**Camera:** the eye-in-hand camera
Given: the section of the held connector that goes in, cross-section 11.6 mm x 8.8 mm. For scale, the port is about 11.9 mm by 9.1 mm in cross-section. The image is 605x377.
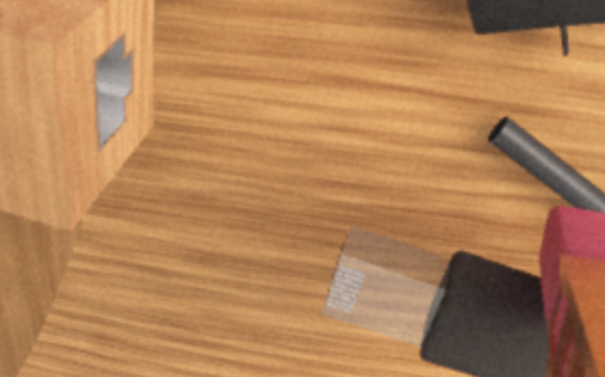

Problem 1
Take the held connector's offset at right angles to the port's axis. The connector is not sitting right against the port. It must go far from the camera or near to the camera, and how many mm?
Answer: Near to the camera, by 19.0 mm.
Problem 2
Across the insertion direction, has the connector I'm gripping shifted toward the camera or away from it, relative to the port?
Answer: It has shifted away from the camera.
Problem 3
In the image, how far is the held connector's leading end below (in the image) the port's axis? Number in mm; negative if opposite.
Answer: 14.9
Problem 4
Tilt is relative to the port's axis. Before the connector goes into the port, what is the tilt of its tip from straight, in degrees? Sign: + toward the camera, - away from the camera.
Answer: +4.9°
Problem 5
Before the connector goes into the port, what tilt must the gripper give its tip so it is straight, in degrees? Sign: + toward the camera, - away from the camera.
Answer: -4.9°
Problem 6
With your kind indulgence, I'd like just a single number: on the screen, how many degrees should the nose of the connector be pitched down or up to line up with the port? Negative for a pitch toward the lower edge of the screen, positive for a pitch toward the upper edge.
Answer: -5.5°
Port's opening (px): [110, 92]
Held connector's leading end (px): [335, 269]
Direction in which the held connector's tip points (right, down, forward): [-0.93, -0.33, -0.16]
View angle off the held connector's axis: 89.1°
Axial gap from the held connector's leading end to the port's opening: 30.4 mm
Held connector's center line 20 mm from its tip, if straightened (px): [475, 303]
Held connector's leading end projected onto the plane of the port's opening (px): [134, 216]
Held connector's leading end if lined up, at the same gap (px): [345, 150]
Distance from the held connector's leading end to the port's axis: 24.1 mm
